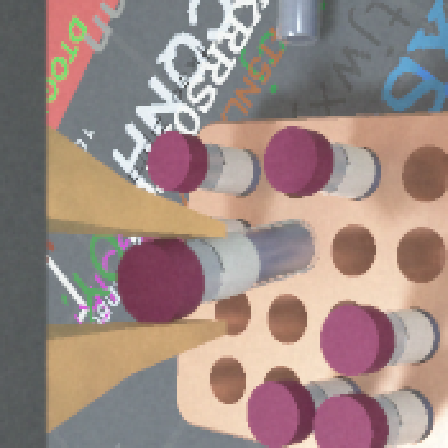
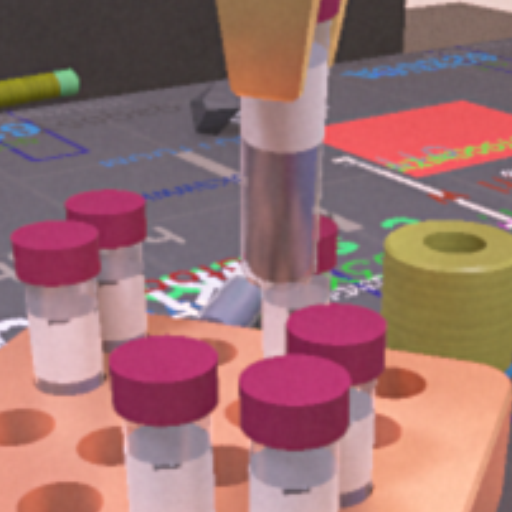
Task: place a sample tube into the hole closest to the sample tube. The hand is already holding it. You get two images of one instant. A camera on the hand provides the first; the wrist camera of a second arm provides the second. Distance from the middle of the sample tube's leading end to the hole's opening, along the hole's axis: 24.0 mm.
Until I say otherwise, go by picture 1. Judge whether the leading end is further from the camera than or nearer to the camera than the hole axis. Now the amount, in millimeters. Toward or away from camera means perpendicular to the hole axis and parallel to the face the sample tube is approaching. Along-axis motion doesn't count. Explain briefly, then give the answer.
Picture 1: leading end at [298, 245], hole at [353, 250]
Picture 2: leading end at [278, 272], hole at [261, 412]
Let g be the gap along the axis, d the offset away from picture 1's camera, and s the offset downward in picture 1
s ≈ -0.1 mm
In picture 1 it looks 10.8 mm out along the axis: 0.55 g + 0.84 d = 10.8
In picture 2 it looks 20.6 mm out along the axis: 0.87 g + 0.17 d - 0.45 s = 20.6
Solving: g = 24.2 mm, d = -3.0 mm
Answer: nearer, 3.0 mm

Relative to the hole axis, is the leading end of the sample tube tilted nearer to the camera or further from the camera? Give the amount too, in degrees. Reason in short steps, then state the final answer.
Leading end at [298, 245]
30 mm back along its center line: [206, 269]
If it were straight, that would be at [194, 238]
The difference has a component of 11.9 px nearer to the camera
At about 4.32 px/mm, that's 11.9 / 4.32 = 2.8 mm
Its rear end leans asin(2.8 / 30) = 5° that way, so its leading end points further from the camera
Answer: further, 5°

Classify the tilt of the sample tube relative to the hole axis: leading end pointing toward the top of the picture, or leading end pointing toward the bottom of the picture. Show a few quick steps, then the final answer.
Leading end at [298, 245]
30 mm back along its center line: [206, 269]
If it were straight, that would be at [194, 238]
The difference has a component of 30.6 px toward the bottom of the picture
At about 5.91 px/mm, that's 30.6 / 5.91 = 5.2 mm
Its rear end leans asin(5.2 / 30) = 10° that way, so its leading end points toward the top of the picture
Answer: up
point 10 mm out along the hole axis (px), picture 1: [327, 248]
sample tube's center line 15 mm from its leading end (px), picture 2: [281, 180]
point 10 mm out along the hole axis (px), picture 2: [260, 355]
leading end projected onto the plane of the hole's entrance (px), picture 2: [278, 414]
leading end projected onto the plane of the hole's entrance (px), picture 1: [363, 250]

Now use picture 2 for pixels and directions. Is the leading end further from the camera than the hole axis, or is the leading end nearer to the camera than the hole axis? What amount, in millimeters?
nearer, 0.9 mm
